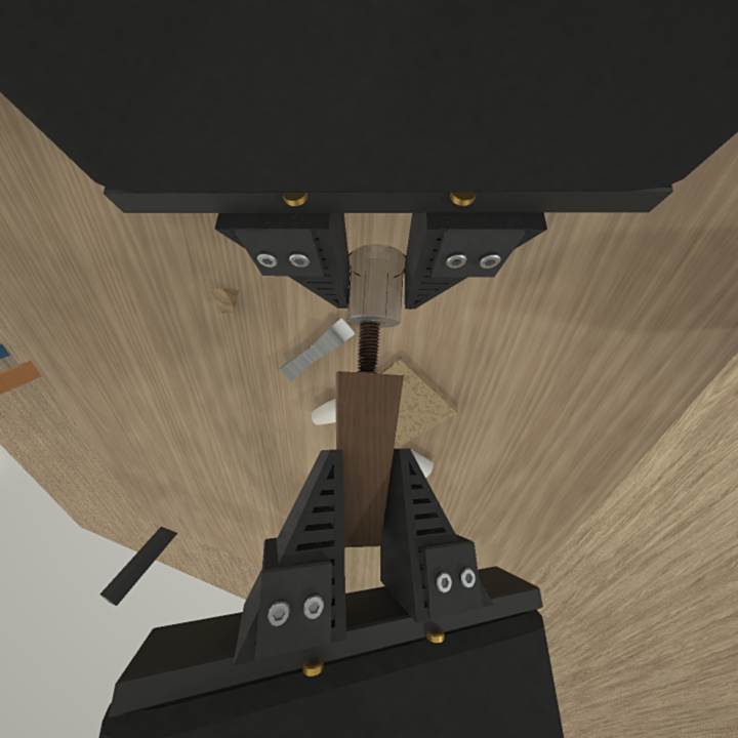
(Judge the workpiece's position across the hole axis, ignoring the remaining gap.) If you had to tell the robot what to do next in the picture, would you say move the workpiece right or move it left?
I'd say move it right.
